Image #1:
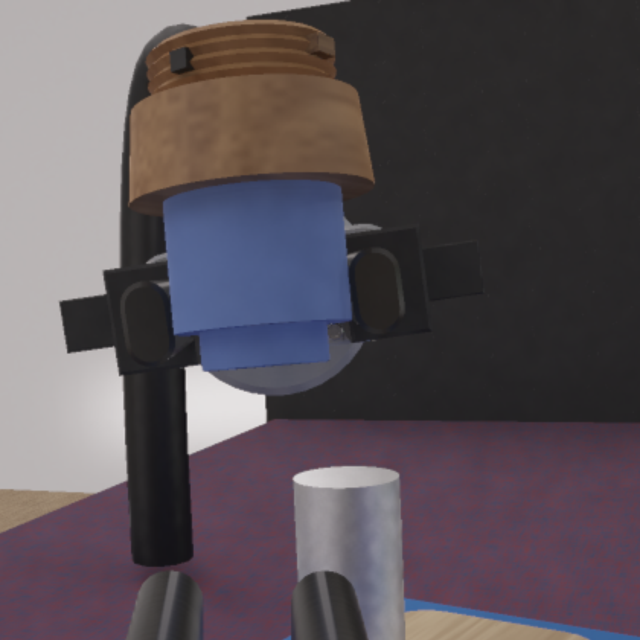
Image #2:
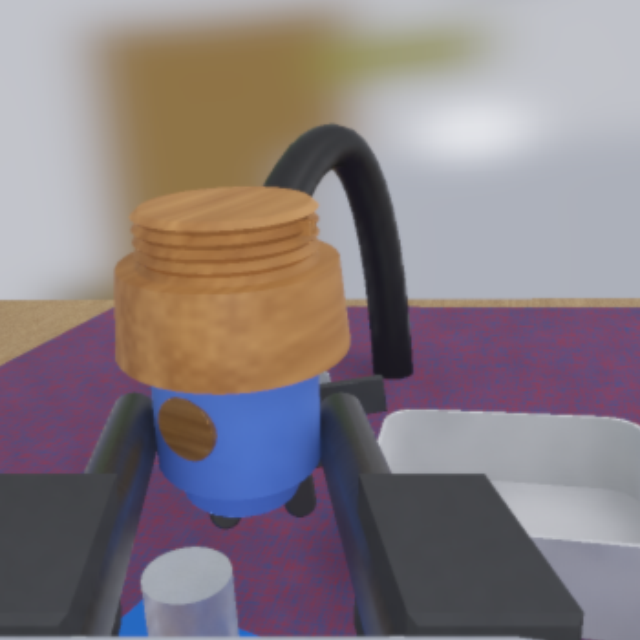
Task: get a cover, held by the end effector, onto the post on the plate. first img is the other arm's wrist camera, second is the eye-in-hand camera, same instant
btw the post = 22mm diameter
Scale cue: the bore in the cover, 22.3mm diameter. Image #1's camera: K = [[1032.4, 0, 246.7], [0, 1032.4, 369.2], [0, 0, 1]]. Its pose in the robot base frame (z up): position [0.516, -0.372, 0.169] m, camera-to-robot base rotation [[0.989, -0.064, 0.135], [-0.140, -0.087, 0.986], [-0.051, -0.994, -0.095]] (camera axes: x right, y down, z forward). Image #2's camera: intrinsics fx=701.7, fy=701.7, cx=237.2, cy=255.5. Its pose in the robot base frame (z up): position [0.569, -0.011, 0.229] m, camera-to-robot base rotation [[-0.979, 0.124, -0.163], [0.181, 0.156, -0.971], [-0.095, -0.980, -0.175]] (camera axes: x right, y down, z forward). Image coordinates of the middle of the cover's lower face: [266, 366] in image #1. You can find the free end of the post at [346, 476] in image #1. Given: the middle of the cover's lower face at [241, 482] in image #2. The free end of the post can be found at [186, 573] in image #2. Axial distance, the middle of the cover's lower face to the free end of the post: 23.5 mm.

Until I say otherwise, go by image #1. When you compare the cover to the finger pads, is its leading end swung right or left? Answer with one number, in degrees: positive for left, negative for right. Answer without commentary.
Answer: 3
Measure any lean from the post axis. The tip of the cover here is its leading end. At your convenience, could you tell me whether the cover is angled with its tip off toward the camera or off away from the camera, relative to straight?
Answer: Toward
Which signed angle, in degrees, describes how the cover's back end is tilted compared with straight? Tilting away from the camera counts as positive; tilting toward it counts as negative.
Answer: +5°
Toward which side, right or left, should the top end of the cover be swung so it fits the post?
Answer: right
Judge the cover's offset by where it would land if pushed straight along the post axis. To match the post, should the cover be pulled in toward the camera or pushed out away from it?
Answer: Pulled in
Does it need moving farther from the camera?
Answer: No.
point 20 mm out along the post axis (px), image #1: [341, 381]
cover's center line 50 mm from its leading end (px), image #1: [246, 127]
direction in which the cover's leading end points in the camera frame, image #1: [0.08, 1.00, 0.00]
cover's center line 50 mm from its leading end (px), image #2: [228, 276]
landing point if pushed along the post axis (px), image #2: [250, 573]
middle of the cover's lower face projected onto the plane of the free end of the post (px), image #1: [271, 477]
